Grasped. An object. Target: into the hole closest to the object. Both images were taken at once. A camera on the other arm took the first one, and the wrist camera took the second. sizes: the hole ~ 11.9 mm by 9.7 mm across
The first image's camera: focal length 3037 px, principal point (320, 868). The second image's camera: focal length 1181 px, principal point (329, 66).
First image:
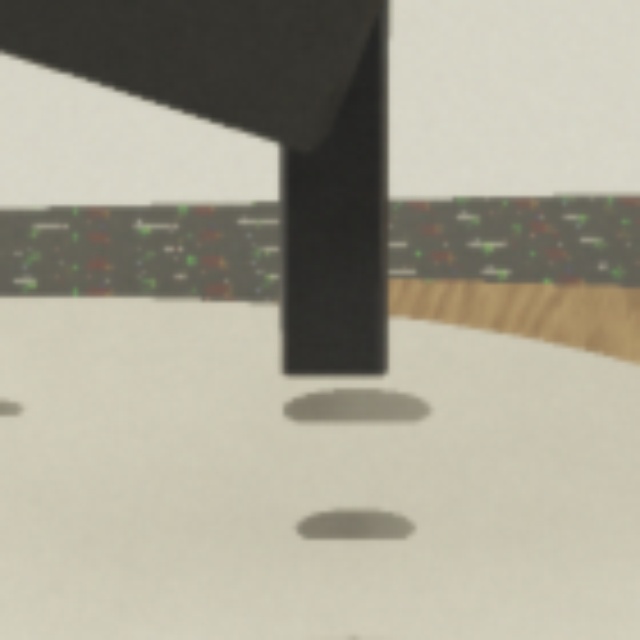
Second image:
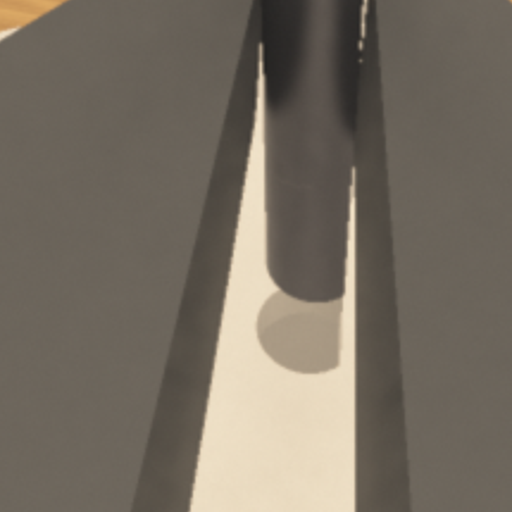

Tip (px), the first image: (334, 370)
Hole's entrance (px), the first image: (355, 527)
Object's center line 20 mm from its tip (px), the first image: (333, 162)
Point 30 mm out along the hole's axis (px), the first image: (355, 226)
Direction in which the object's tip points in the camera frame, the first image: [0.00, 0.92, 0.39]
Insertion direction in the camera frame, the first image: [0.01, 0.91, 0.42]
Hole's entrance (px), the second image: (309, 326)
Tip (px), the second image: (316, 259)
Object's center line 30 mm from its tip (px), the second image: (324, 49)
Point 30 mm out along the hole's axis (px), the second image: (326, 155)
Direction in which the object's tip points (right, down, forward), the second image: [-0.03, 0.70, 0.71]
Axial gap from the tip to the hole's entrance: 16.0 mm
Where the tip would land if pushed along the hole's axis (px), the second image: (308, 342)
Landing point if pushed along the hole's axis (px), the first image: (335, 527)

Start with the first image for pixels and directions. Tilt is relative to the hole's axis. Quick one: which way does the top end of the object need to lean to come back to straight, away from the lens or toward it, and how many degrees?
Toward the lens, 2°
